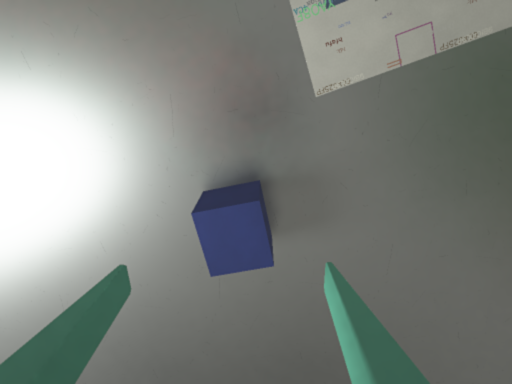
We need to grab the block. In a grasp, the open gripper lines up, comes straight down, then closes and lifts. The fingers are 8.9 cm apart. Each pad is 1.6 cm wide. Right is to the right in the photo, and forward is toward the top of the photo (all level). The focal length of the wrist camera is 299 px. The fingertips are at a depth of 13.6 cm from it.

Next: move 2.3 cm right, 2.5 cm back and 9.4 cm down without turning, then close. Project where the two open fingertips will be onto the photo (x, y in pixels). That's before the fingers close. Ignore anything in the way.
[213, 230] and [328, 229]

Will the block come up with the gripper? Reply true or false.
false

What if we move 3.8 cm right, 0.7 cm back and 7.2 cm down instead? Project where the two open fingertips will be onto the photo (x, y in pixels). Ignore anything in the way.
[228, 222] and [358, 220]

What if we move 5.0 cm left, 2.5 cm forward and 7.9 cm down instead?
[98, 175] and [229, 172]

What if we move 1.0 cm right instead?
[151, 277] and [347, 275]

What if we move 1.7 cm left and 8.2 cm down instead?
[153, 207] and [278, 205]
